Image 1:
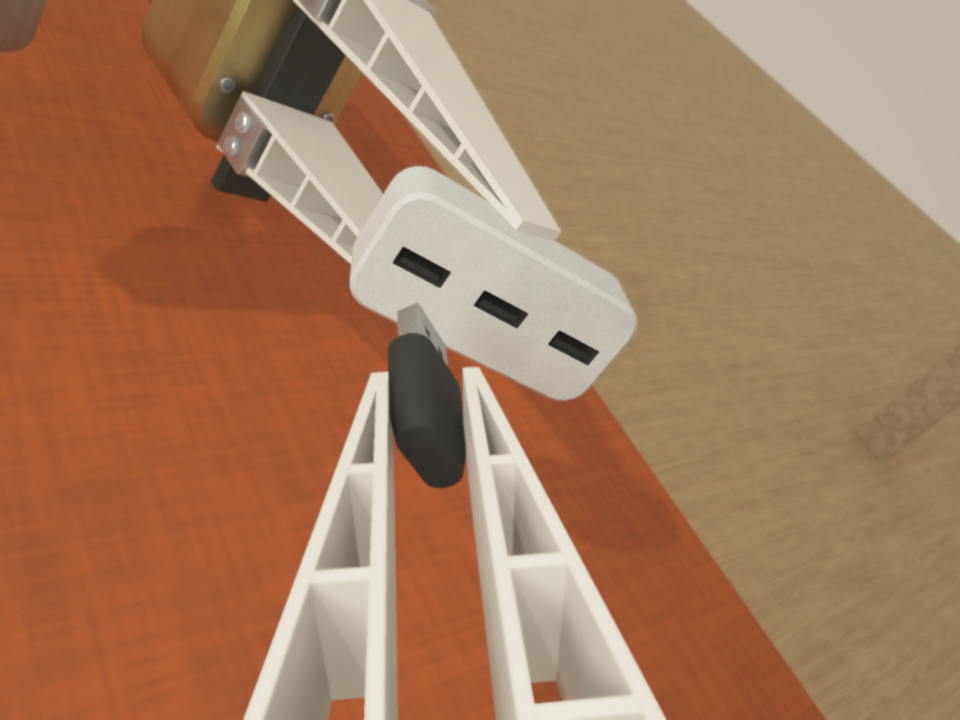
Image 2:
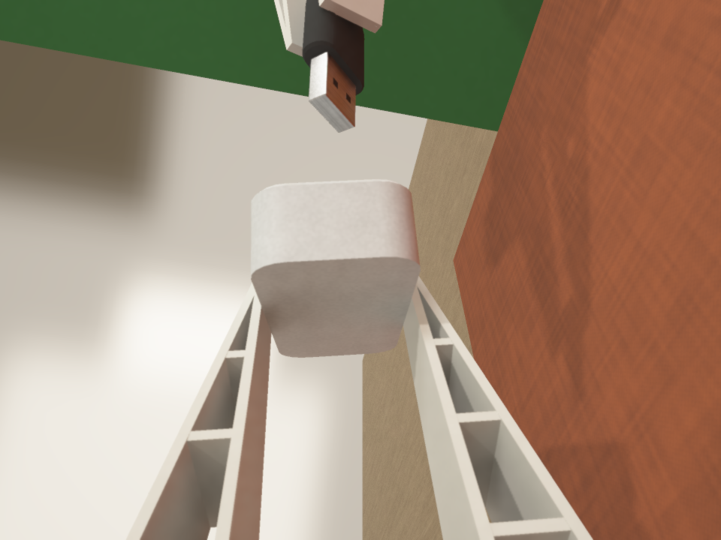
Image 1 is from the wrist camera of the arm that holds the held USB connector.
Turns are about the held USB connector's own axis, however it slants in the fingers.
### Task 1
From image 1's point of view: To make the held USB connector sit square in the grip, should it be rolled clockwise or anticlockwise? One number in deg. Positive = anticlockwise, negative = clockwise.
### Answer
-25
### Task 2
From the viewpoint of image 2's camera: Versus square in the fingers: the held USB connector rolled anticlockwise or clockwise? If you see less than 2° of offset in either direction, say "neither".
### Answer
Clockwise
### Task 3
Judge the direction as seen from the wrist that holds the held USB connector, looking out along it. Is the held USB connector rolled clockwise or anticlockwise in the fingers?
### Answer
Anticlockwise
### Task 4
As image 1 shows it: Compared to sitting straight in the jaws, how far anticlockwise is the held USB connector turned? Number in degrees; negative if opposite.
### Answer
+25
